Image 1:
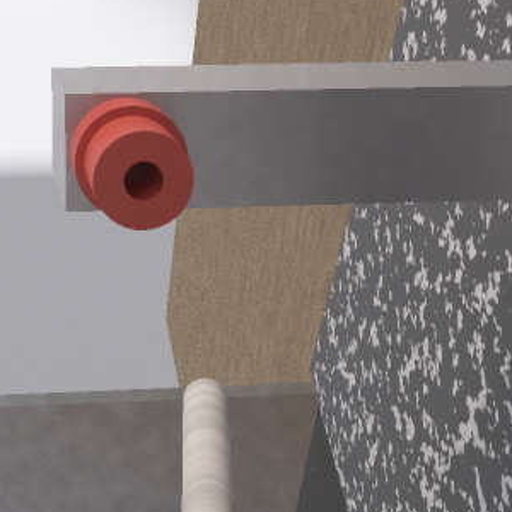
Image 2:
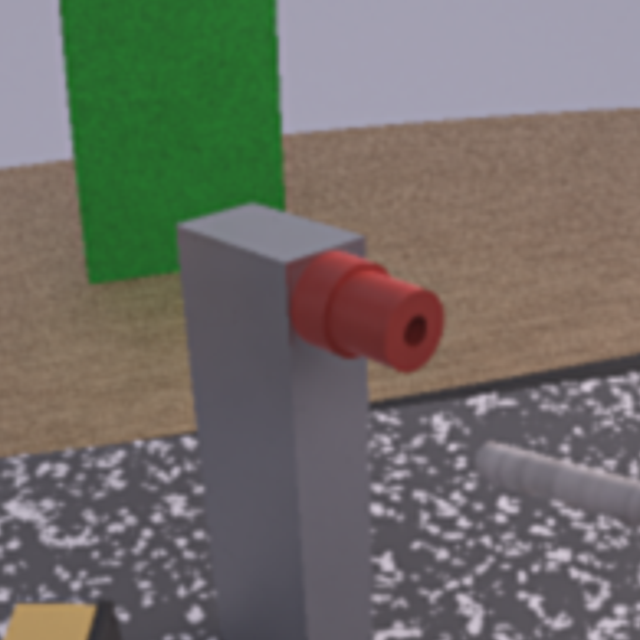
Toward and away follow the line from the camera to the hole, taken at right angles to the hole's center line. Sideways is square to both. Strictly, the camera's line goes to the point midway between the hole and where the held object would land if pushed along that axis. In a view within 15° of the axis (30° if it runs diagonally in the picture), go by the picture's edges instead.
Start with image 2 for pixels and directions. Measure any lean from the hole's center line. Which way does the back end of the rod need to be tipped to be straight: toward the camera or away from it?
The back end needs to be tipped away from the camera.
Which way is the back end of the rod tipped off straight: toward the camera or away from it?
The back end is tipped toward the camera.
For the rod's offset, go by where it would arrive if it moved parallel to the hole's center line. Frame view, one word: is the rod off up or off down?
down
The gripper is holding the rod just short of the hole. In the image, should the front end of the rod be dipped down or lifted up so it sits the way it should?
up
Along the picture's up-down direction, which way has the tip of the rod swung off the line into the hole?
Downward
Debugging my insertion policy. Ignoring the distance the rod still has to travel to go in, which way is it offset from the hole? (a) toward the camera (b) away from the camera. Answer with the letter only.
a
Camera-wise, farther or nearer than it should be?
Nearer
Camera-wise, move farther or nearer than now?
Farther
